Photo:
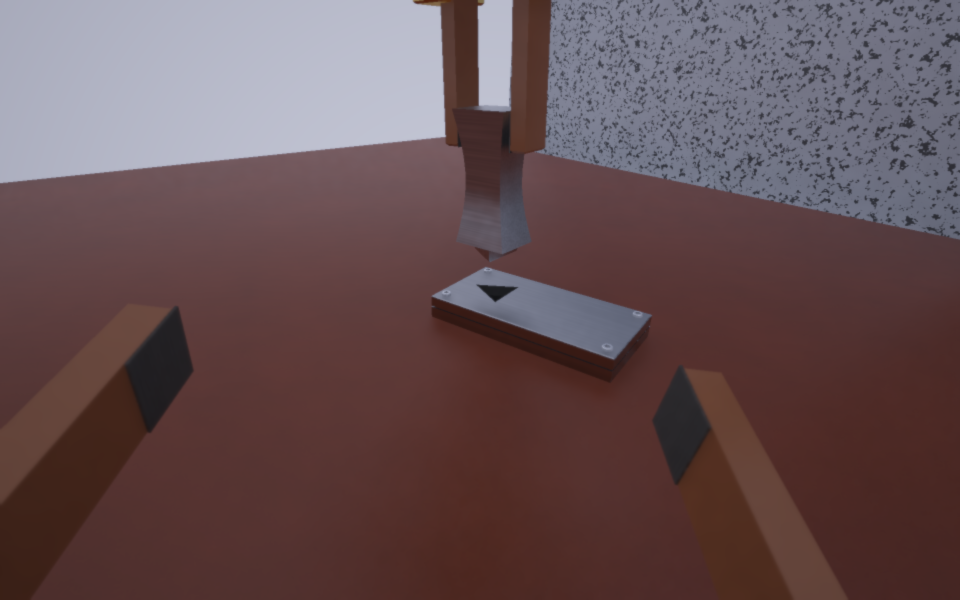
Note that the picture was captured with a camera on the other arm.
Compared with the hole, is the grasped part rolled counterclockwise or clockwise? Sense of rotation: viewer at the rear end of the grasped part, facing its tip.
clockwise

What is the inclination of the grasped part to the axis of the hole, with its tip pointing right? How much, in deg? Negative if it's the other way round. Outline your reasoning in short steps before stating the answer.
Tip at x=493, y=253
50 mm back along its center line: x=493, y=153
If it were straight, that would be at x=497, y=154
The difference has a component of 3.9 px left
At about 2.12 px/mm, that's 3.9 / 2.12 = 1.8 mm
Its rear end leans asin(1.8 / 50) = 2° that way, so its tip points right
So: 2
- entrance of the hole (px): x=496, y=291
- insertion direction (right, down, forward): [-0.03, 0.90, 0.44]
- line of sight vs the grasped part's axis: 70°
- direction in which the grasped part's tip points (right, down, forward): [0.01, 0.91, 0.42]
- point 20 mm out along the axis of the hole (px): x=498, y=255
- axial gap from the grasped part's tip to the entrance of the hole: 20.4 mm
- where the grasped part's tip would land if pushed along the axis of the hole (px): x=492, y=289
